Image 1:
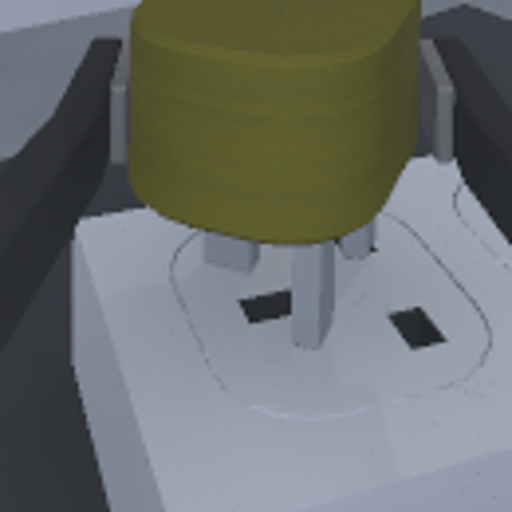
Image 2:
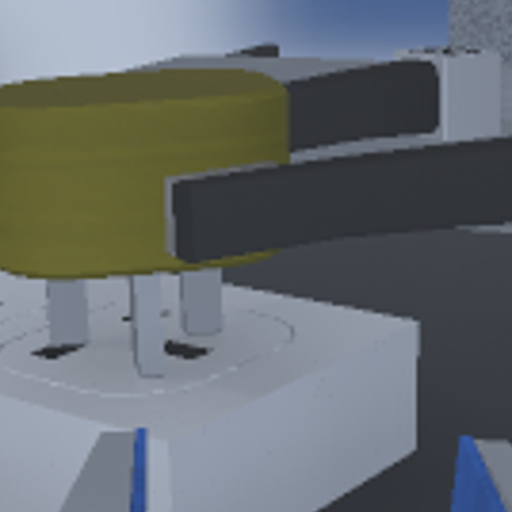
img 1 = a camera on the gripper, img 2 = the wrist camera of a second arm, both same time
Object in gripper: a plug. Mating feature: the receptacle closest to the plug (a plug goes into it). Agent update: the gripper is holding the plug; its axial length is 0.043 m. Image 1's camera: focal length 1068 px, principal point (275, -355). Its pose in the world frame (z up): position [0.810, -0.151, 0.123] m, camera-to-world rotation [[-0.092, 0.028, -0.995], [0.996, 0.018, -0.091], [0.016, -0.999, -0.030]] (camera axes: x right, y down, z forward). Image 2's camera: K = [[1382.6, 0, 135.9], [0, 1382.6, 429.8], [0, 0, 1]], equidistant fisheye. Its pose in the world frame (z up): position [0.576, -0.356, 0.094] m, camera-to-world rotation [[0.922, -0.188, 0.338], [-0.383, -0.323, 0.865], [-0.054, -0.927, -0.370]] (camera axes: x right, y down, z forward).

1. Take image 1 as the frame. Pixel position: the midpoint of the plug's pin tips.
(277, 274)
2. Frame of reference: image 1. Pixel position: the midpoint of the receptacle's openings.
(323, 294)
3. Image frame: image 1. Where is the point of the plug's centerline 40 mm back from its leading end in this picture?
(281, 11)
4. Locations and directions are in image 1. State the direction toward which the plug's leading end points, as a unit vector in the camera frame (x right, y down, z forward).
[-0.02, 1.00, 0.03]
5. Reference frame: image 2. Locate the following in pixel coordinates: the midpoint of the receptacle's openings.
(145, 342)
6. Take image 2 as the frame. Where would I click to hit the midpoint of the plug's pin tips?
(143, 355)
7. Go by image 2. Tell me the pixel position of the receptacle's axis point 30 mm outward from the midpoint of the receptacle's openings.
(135, 161)
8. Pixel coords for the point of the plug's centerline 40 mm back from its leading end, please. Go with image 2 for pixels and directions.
(129, 104)
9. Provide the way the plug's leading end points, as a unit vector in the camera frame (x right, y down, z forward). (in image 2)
[0.05, 0.93, 0.37]
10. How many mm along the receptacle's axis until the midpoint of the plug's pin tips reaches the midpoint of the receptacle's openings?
0.4 mm
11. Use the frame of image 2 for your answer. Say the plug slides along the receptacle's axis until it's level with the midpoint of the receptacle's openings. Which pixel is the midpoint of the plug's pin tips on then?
(143, 357)
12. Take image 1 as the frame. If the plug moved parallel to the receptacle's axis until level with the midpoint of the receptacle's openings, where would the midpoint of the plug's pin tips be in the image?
(276, 276)
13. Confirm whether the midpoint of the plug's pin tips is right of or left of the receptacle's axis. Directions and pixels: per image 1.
left
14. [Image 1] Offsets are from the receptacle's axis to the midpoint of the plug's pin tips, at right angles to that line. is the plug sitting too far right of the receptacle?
no
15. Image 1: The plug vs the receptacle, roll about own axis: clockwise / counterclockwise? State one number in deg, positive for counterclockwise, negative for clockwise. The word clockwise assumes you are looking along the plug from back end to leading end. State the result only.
-41
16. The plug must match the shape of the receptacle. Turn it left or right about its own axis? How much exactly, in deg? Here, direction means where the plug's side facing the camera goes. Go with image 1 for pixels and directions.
right, 41°
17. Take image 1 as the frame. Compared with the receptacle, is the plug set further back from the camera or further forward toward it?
Further back
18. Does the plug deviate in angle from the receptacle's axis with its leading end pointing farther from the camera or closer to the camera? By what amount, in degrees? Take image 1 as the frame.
0°
